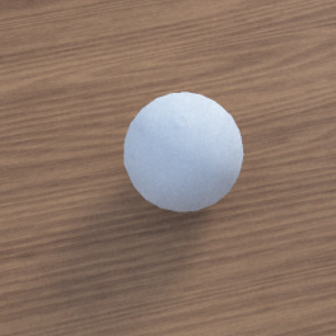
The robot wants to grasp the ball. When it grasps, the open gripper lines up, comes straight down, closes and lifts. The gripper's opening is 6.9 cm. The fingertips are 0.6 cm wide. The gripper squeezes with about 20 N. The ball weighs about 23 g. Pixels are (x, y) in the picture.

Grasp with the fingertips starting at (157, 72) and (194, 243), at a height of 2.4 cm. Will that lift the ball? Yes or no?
Yes
